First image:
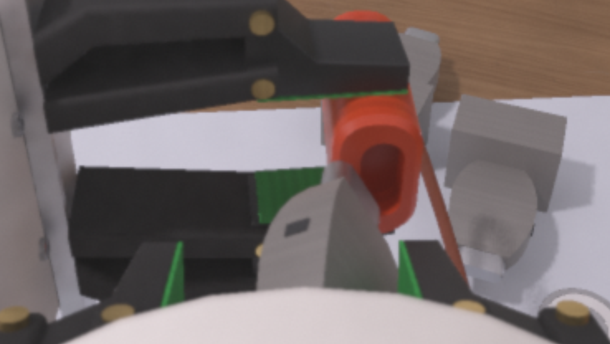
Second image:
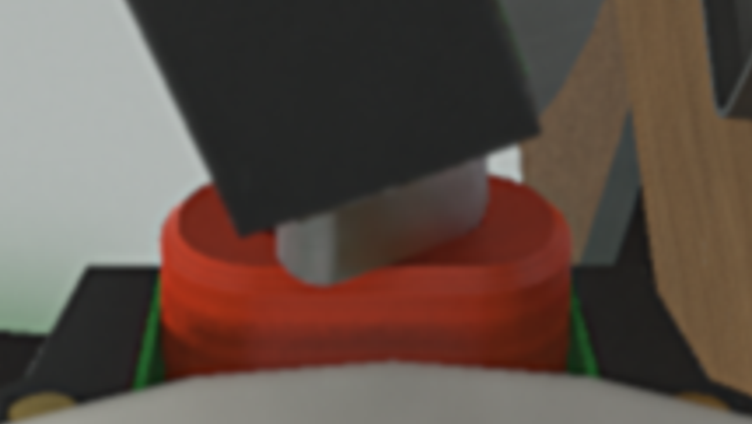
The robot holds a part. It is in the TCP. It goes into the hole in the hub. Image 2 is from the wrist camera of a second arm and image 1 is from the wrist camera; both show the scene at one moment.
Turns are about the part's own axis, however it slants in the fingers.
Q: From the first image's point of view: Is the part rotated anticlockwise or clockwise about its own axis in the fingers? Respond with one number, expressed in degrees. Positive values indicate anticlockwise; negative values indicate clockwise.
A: +30

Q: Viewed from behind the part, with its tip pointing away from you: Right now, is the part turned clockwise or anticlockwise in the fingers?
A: anticlockwise
